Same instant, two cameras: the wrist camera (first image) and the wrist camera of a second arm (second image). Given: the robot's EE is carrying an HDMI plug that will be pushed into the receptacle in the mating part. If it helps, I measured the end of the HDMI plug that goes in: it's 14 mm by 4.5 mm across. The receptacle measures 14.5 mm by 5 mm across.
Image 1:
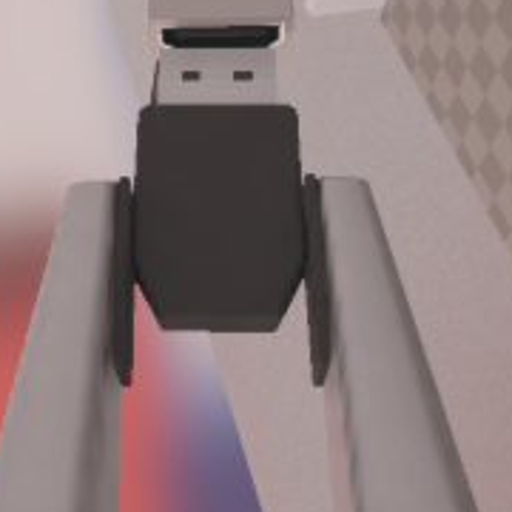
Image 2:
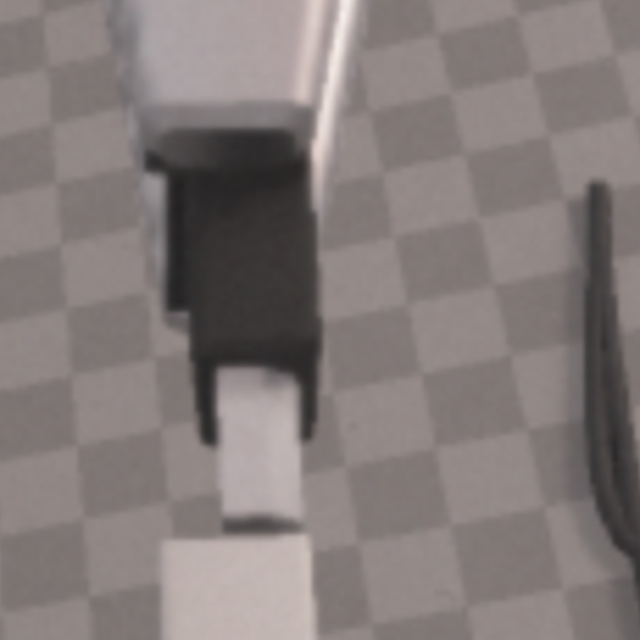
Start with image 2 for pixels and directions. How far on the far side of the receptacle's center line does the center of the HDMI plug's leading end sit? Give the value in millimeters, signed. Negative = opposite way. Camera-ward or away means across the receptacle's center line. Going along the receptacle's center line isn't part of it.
0
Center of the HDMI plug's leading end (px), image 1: (217, 57)
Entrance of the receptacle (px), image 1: (220, 38)
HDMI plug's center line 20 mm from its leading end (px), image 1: (217, 204)
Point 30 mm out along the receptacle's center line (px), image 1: (228, 268)
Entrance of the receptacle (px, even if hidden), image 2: (235, 578)
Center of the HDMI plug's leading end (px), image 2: (263, 548)
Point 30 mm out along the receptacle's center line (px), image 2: (214, 117)
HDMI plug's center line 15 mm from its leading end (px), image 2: (252, 308)
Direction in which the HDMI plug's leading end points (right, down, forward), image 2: [0.03, 0.97, -0.24]
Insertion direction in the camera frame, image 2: [0.04, 0.96, -0.26]
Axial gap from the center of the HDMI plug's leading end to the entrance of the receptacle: 2 mm
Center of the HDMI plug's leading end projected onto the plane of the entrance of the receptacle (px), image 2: (264, 575)
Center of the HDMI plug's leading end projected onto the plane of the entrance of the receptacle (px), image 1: (217, 46)
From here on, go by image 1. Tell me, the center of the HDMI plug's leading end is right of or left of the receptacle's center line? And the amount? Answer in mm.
1 mm left
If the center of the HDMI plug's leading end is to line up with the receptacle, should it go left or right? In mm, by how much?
1 mm right
